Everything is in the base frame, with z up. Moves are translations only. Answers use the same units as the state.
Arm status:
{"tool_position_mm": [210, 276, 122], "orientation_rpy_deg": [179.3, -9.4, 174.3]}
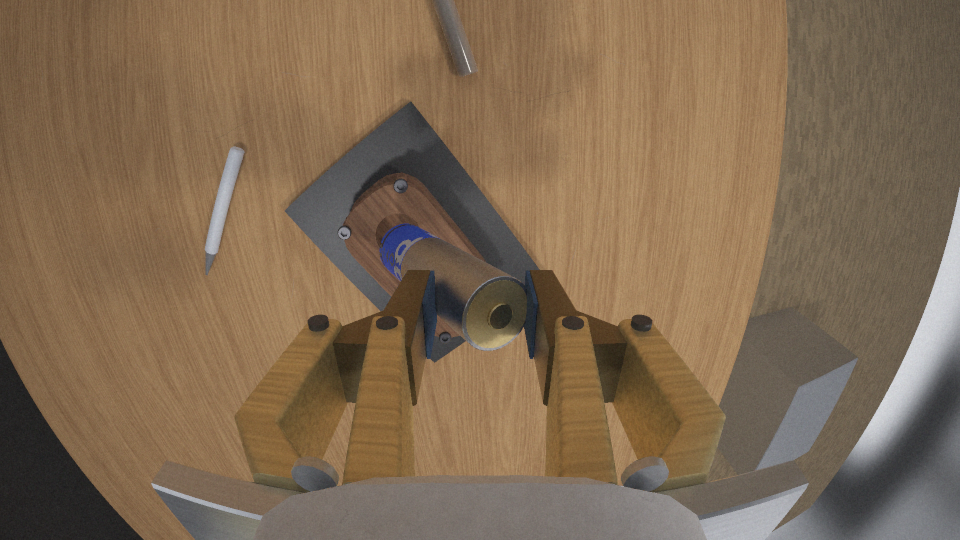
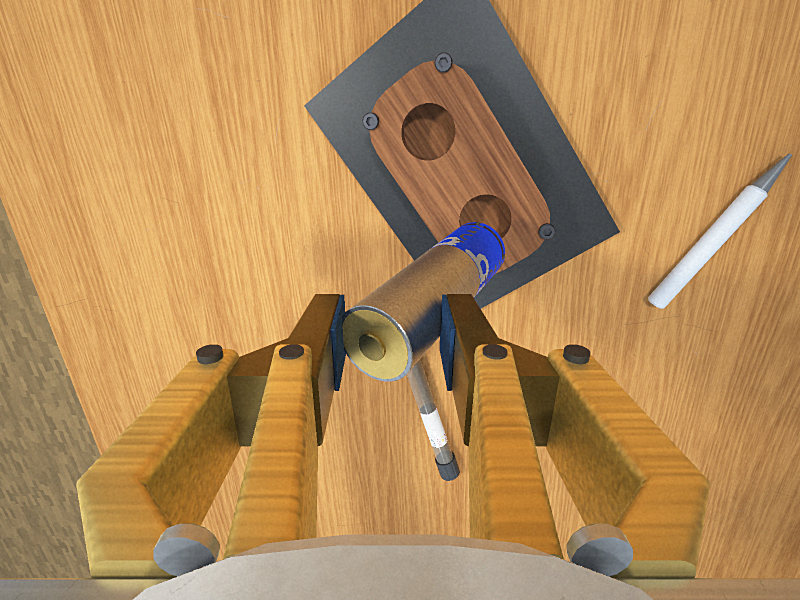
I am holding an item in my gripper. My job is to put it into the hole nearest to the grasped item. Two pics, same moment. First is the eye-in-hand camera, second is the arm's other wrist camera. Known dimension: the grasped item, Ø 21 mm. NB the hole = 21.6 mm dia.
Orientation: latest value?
[179.3, -9.4, 174.3]
